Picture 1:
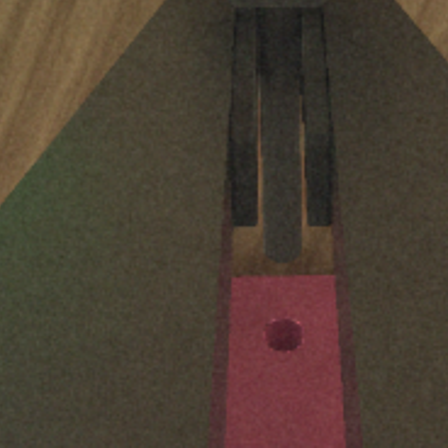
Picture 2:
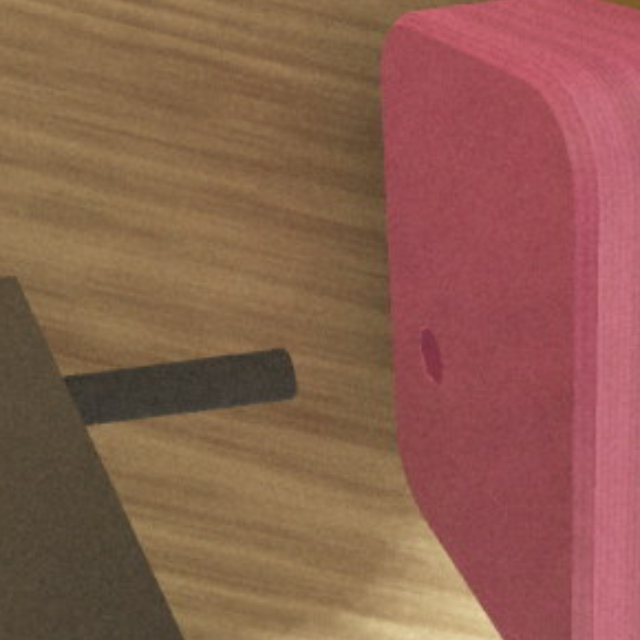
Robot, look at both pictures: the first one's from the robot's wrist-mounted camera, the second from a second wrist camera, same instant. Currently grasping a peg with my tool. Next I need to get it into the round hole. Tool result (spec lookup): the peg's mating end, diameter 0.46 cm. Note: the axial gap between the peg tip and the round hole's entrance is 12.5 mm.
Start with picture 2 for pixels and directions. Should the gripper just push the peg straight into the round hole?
Yes. It's lined up and straight, so push it straight in.
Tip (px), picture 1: (282, 249)
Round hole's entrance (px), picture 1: (283, 334)
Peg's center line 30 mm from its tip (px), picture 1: (279, 26)
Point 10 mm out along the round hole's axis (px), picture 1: (282, 266)
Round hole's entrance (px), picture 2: (430, 355)
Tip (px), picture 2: (289, 373)
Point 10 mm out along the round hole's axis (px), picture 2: (317, 369)
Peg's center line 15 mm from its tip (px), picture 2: (123, 394)
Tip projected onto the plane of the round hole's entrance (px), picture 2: (430, 355)
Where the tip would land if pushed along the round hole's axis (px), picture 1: (283, 333)
